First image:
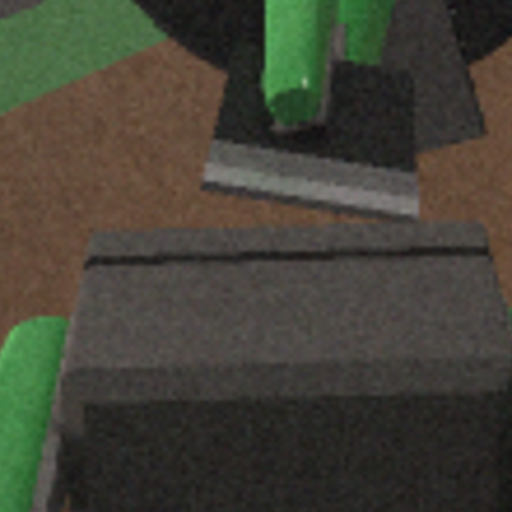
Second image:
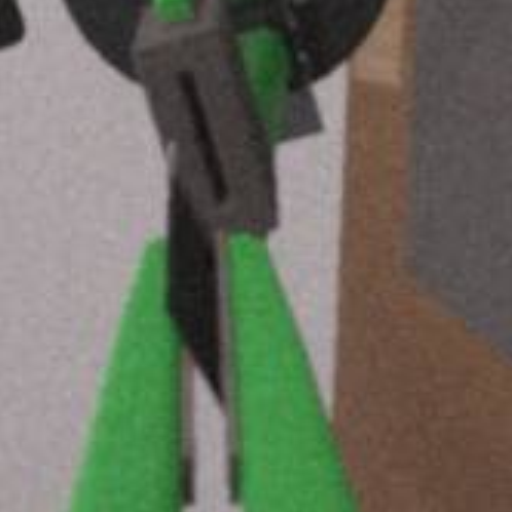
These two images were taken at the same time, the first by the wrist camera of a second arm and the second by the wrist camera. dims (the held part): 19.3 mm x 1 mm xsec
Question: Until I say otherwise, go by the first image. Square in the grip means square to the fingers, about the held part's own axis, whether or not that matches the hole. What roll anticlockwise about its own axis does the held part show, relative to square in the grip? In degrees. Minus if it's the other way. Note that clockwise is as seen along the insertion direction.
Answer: 26
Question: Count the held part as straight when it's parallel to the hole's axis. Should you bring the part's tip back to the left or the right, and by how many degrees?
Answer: The right, 3°
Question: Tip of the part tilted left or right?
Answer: Left
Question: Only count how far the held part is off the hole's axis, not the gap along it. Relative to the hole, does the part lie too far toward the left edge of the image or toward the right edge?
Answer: It lies too far toward the right edge.
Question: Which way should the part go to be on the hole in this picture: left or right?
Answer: left
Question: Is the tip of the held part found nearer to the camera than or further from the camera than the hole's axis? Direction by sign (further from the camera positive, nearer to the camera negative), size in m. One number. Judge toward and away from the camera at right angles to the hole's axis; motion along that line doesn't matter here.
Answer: 0.000
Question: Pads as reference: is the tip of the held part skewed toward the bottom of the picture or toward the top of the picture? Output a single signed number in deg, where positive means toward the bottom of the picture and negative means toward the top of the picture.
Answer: 0
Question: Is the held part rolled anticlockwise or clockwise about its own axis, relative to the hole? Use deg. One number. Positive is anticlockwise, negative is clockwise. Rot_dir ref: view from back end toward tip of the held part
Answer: 10
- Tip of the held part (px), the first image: (309, 203)
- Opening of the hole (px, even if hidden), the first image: (288, 298)
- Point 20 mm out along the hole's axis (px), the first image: (286, 195)
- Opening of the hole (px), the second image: (206, 140)
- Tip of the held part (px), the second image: (206, 205)
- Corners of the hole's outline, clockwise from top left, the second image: (177, 74), (192, 70), (234, 205), (219, 209)
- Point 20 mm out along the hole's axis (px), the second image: (201, 196)
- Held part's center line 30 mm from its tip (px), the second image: (210, 333)
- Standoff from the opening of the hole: 0.018 m
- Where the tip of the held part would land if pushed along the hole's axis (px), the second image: (210, 153)
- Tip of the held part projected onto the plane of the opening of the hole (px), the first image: (314, 297)
